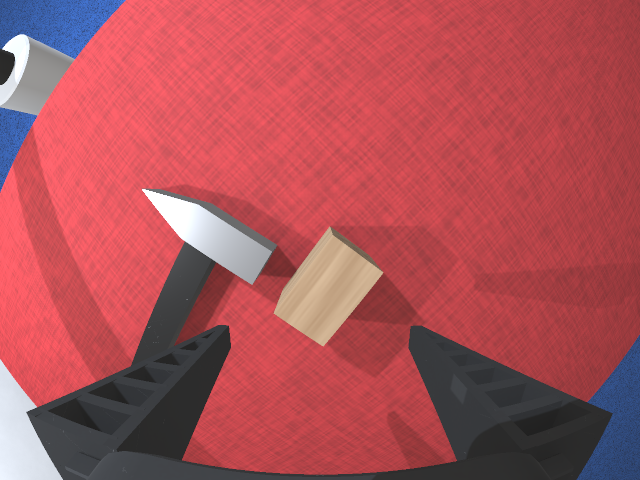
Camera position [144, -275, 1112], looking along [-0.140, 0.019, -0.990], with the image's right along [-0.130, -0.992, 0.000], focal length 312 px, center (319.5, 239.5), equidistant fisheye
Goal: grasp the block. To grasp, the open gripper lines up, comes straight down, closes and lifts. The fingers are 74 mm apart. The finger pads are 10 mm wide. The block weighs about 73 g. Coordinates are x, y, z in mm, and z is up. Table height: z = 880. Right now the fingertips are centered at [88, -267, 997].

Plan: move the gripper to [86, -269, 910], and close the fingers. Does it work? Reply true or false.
true

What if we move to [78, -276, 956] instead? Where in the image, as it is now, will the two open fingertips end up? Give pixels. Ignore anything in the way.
[268, 319] and [404, 318]

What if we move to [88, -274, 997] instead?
[245, 335] and [424, 334]

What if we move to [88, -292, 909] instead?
[301, 275] and [409, 275]

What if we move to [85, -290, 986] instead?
[287, 327] and [449, 322]
